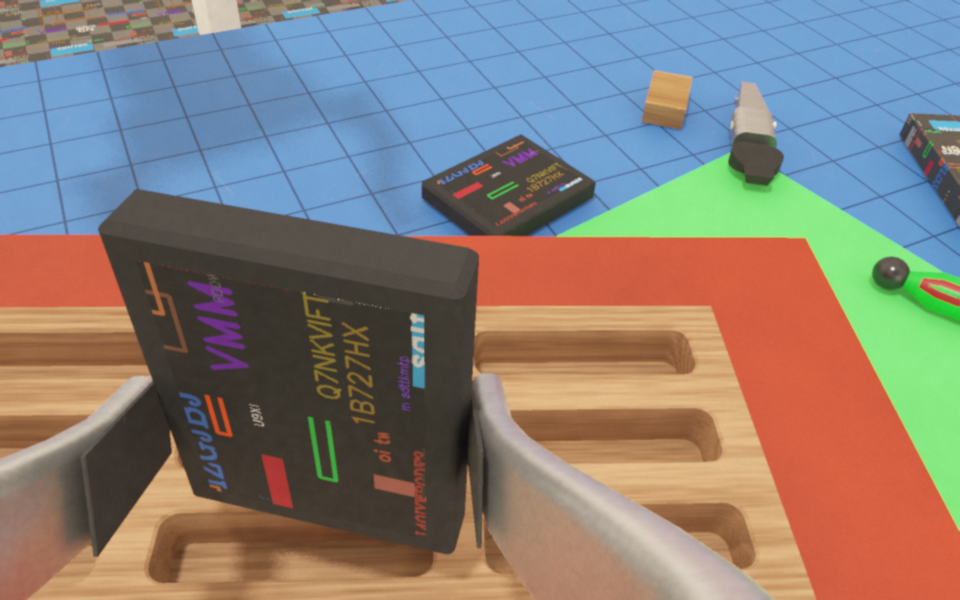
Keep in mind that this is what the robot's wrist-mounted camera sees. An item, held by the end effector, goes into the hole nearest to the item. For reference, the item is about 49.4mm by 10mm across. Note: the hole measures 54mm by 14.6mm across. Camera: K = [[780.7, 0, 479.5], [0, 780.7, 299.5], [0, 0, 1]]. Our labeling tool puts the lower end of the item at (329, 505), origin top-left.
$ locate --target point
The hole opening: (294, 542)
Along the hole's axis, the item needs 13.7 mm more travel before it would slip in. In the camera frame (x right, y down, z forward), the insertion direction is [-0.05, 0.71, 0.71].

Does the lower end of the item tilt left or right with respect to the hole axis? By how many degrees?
Left, 1°
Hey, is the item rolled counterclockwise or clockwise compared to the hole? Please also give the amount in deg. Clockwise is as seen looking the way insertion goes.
Clockwise, 16°
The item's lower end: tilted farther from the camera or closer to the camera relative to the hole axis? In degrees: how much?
Closer, 2°
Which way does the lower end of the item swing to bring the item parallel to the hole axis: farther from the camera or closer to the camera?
Farther
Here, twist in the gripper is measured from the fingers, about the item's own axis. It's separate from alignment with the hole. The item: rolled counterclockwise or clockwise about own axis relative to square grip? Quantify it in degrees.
Clockwise, 16°
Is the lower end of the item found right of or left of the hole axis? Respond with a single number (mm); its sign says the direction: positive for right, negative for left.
7.6
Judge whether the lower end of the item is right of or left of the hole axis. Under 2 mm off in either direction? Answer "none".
Right
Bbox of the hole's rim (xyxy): [150, 507, 433, 581]
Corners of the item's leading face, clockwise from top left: (219, 462), (457, 516), (447, 551), (201, 494)
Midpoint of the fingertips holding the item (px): (319, 411)
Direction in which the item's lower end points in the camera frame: [-0.04, 0.74, 0.68]
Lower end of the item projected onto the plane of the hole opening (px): (335, 541)
